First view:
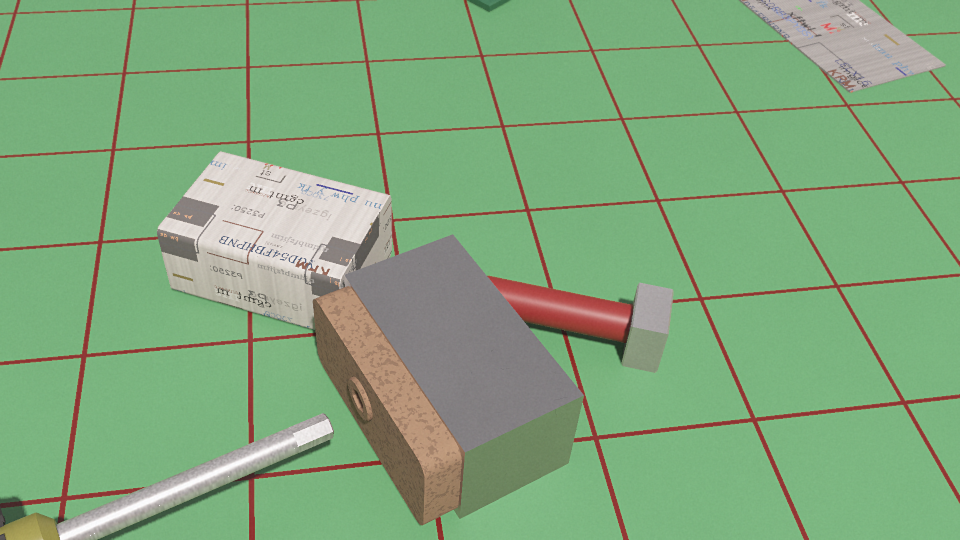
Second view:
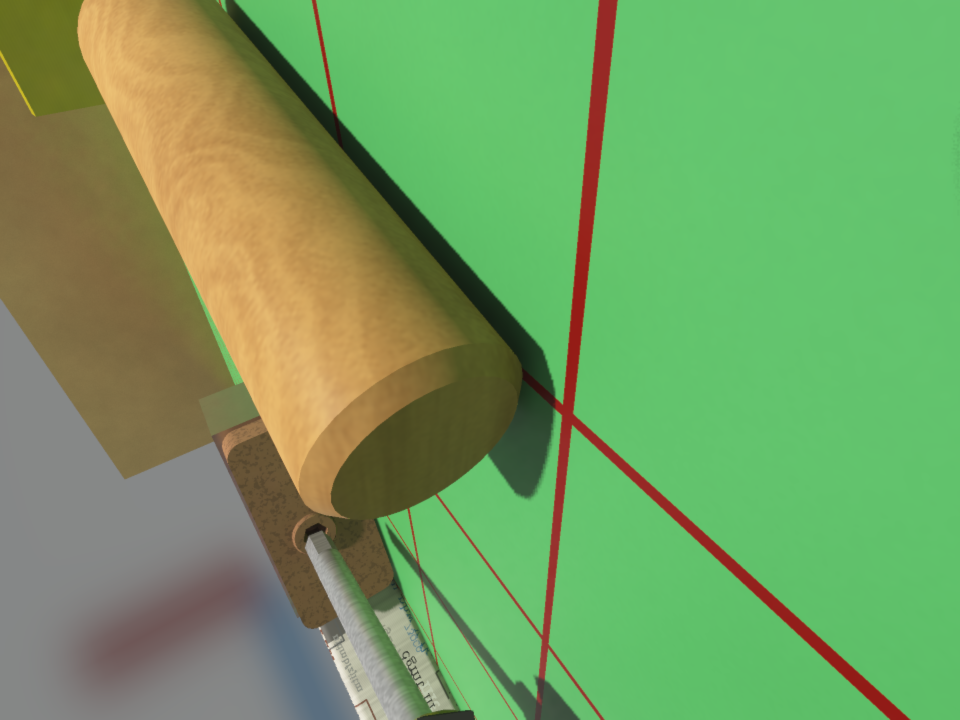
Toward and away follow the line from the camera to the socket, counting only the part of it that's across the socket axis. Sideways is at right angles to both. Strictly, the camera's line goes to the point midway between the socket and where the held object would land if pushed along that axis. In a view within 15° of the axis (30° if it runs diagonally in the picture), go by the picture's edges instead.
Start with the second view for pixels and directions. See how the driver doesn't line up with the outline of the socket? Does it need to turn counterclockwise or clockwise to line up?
counterclockwise
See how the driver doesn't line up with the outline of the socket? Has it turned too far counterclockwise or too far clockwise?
clockwise
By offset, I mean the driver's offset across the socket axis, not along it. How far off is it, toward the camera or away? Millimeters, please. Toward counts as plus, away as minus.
+4.3 mm
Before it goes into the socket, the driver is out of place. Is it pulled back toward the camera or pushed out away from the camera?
Pulled back
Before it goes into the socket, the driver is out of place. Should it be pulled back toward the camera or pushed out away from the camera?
Pushed out
